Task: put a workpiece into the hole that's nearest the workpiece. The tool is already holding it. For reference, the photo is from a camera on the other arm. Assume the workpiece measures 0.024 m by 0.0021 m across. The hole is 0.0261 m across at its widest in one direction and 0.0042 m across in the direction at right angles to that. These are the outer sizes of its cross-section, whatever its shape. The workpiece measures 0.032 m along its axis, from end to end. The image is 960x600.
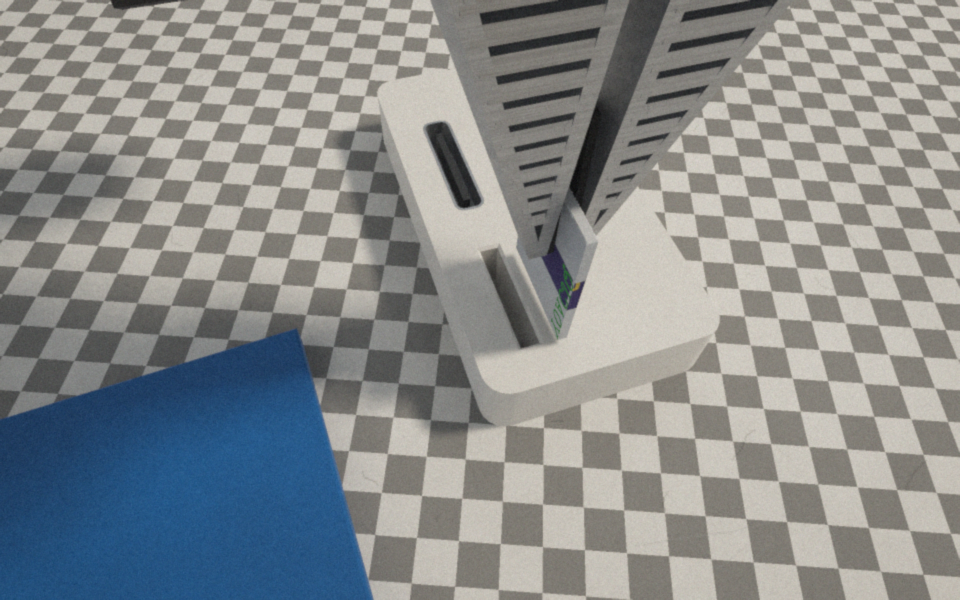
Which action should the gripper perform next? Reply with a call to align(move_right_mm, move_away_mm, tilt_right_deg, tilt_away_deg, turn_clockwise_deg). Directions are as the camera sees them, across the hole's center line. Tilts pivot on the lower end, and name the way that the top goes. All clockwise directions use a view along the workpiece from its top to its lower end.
align(-6.5, -0.2, -1, 2, 0)
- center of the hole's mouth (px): (508, 293)
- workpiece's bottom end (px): (540, 291)
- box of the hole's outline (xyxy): [480, 245, 540, 347]
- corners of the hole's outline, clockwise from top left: (480, 250), (497, 245), (540, 341), (521, 347)
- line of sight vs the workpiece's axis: 34 deg
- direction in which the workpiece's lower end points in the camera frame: [-0.04, 0.53, 0.85]
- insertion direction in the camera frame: [-0.03, 0.56, 0.83]
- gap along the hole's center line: 2 mm
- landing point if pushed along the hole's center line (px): (539, 297)
